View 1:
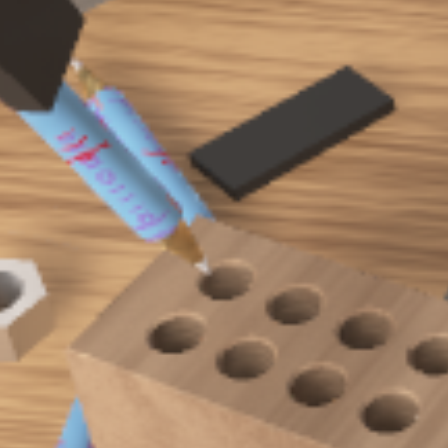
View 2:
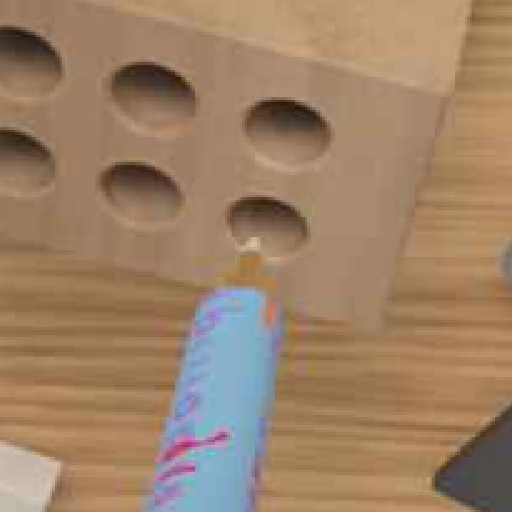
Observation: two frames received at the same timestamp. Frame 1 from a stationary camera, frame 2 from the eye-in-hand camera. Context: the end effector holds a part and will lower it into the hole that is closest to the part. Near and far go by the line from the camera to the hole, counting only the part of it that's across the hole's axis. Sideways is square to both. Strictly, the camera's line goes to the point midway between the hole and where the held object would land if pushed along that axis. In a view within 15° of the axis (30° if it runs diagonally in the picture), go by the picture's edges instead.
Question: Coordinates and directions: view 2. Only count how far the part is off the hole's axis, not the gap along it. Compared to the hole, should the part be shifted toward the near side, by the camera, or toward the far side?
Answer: Toward the far side, 4.2 mm.

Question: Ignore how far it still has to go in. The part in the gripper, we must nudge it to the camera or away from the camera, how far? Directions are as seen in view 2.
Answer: Away from the camera, 4.2 mm.

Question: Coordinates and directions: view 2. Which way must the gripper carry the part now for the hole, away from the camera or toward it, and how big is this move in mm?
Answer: Away from the camera, 4.2 mm.

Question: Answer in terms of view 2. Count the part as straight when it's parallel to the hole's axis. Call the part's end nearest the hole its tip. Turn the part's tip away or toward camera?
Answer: toward

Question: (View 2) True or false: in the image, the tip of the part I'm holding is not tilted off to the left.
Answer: False

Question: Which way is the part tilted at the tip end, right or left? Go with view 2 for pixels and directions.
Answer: Left

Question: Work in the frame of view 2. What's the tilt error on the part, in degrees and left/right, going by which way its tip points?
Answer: 3° left
